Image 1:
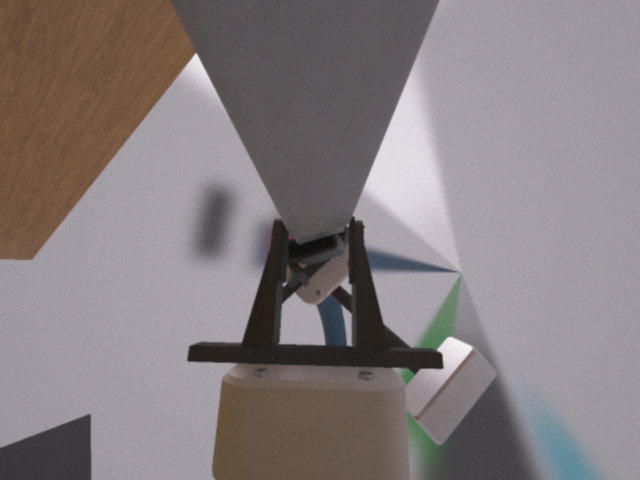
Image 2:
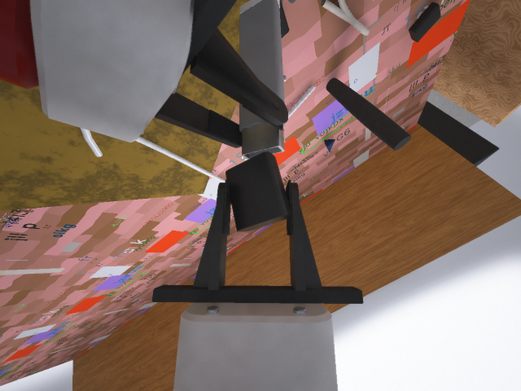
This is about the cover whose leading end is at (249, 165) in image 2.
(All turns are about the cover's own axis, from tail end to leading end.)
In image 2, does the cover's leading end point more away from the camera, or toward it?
Away
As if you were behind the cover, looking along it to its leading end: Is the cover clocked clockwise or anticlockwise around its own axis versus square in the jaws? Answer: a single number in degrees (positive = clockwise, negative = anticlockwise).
-28
